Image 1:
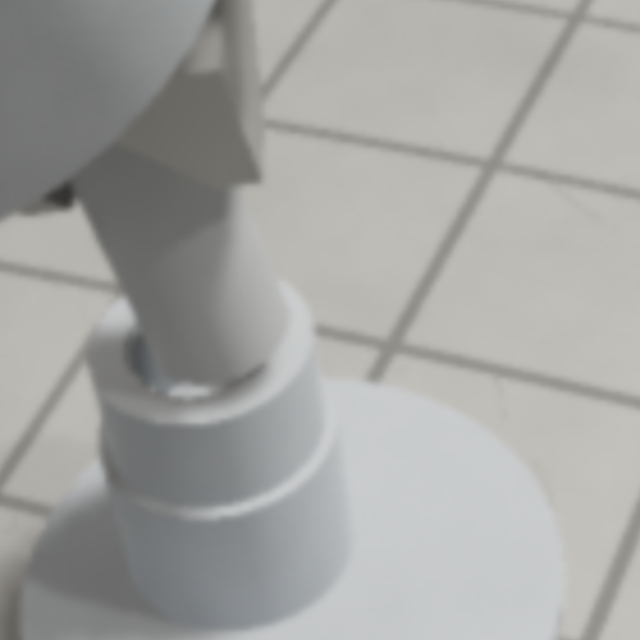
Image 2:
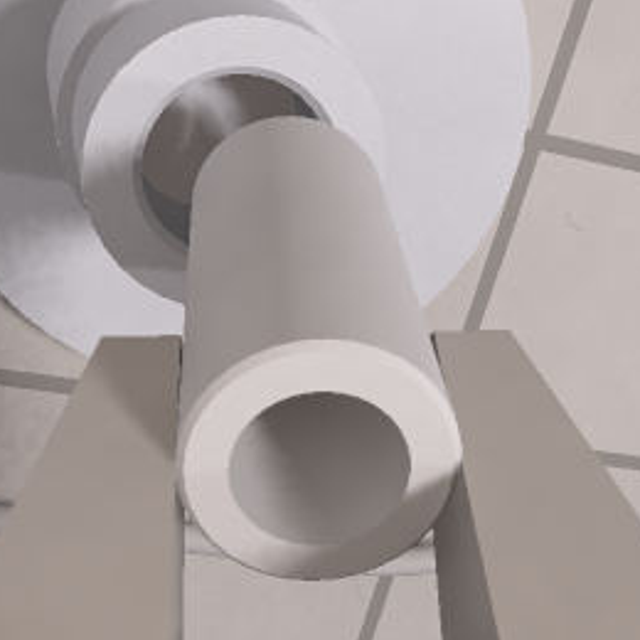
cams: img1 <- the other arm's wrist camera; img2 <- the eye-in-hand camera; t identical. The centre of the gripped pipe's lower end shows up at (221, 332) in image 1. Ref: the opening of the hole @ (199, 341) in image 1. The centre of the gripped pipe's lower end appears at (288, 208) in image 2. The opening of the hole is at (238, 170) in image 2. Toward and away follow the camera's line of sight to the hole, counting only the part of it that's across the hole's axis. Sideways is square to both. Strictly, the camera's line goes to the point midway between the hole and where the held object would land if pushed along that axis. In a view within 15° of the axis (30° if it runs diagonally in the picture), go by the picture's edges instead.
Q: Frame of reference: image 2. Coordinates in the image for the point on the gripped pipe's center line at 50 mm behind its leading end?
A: (317, 451)

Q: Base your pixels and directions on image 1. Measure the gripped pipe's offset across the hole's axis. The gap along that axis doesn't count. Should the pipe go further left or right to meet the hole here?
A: left

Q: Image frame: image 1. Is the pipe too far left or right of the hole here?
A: right

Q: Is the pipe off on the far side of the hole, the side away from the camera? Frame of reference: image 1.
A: No

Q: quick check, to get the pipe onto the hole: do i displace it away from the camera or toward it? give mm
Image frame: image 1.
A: away from the camera, 4.5 mm

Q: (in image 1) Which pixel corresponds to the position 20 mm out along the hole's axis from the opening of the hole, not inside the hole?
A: (179, 245)

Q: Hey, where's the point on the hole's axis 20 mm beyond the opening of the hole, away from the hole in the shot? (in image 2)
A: (273, 231)

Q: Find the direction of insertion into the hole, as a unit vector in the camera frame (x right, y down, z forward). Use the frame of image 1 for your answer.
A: [0.05, 0.55, 0.83]

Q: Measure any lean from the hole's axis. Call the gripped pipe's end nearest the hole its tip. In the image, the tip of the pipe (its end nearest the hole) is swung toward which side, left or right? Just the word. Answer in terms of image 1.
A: right

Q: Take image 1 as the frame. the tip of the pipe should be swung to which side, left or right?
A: left

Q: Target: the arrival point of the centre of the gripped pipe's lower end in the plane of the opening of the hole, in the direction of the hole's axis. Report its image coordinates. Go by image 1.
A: (226, 356)

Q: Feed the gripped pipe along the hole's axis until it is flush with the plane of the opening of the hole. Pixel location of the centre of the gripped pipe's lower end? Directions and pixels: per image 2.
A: (279, 193)

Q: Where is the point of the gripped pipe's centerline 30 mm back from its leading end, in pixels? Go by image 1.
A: (157, 188)
